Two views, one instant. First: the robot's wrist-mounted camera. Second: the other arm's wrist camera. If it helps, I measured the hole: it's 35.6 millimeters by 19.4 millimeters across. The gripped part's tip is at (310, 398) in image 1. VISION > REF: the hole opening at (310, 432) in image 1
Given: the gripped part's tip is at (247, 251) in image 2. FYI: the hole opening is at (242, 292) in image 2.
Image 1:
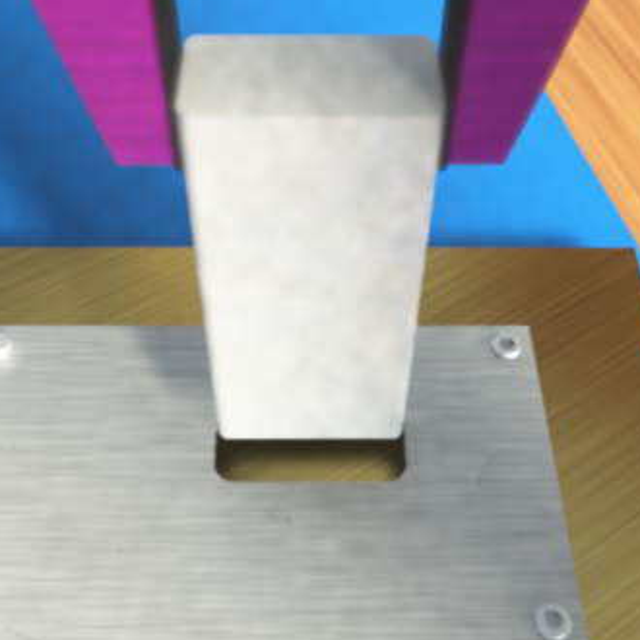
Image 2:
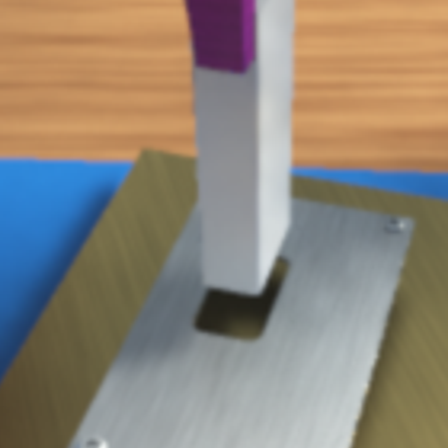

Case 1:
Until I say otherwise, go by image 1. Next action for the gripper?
It's lined up and straight, so push it straight in.
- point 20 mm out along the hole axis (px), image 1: (310, 375)
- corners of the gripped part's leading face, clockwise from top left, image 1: (223, 361), (396, 361), (402, 438), (217, 438)
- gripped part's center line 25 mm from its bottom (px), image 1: (310, 315)
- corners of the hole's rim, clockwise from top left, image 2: (226, 246), (293, 258), (259, 343), (187, 329)
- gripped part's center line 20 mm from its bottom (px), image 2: (246, 188)
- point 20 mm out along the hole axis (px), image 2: (241, 234)
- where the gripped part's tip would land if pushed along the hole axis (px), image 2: (247, 293)
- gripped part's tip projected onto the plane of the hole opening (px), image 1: (310, 439)
